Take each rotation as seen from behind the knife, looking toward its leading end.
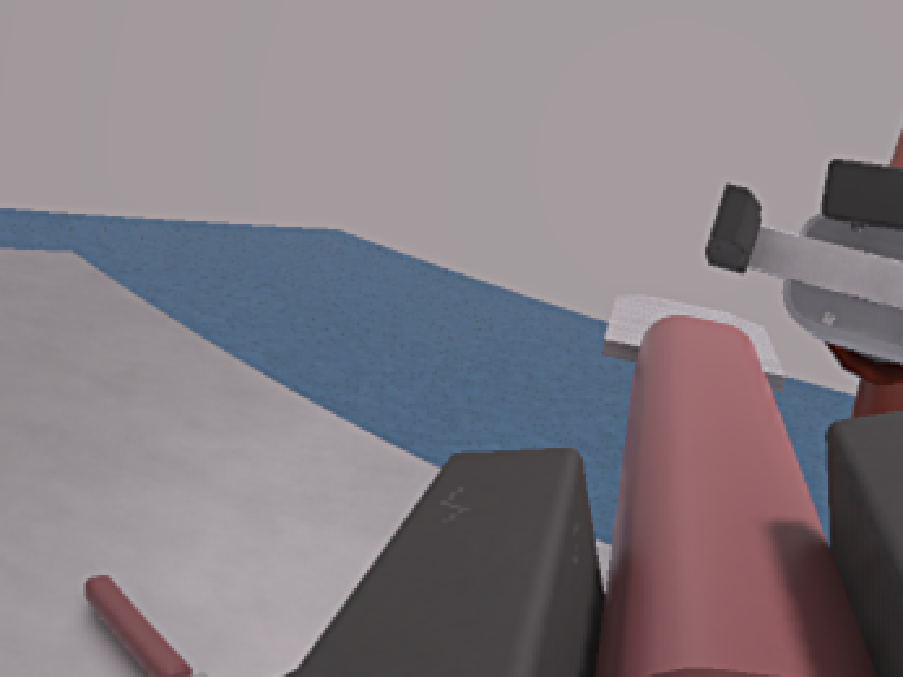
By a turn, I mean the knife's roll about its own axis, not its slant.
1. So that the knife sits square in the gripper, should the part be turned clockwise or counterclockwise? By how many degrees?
counterclockwise, 18.4 degrees
